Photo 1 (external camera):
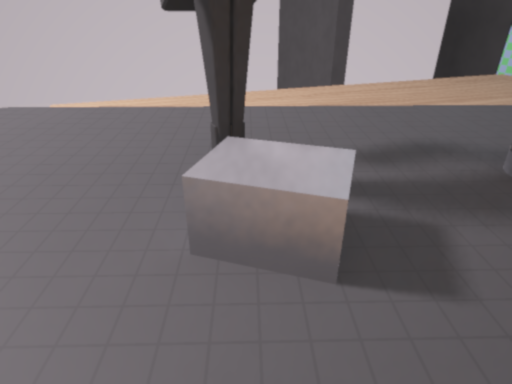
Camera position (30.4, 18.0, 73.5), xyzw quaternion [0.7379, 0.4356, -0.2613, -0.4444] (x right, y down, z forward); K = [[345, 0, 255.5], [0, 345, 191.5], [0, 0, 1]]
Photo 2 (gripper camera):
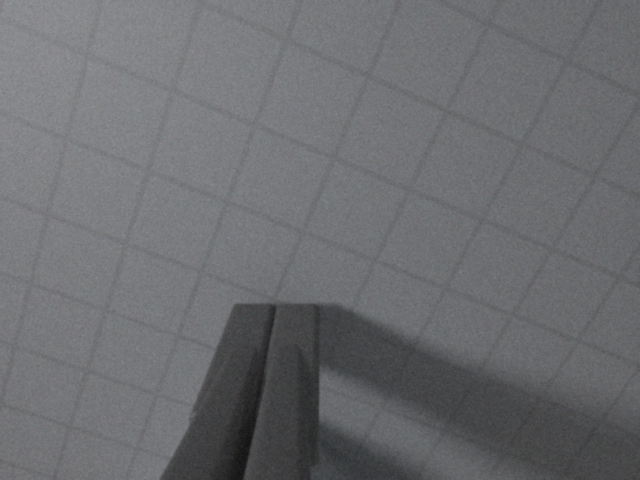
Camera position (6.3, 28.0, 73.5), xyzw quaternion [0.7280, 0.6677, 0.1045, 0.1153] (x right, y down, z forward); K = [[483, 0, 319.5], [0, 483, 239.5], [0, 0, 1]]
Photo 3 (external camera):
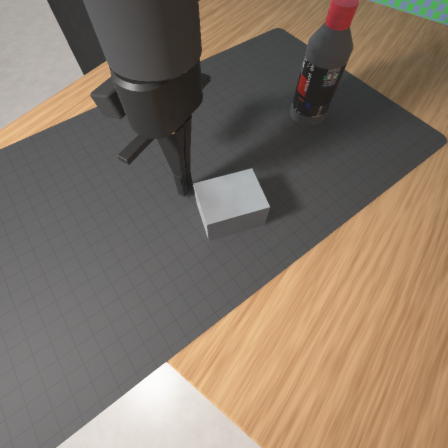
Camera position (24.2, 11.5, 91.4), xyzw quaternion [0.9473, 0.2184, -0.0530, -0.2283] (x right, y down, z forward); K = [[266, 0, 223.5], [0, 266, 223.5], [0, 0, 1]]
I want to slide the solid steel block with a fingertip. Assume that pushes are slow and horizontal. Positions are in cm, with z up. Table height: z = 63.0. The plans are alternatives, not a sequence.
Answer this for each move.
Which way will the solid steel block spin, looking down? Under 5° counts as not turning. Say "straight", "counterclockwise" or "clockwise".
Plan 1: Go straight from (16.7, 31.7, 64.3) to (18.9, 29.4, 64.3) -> clockwise
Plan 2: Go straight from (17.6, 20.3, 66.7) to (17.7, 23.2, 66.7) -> clockwise
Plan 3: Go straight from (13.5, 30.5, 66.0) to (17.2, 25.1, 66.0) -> counterclockwise
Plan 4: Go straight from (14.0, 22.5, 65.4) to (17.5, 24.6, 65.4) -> counterclockwise
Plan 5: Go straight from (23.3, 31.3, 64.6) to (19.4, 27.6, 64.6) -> straight
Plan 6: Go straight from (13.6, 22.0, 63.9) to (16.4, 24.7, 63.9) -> straight
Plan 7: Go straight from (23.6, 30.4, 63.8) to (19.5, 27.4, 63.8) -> straight
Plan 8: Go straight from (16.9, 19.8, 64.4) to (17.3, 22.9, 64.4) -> straight
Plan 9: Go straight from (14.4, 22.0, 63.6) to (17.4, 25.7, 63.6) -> straight
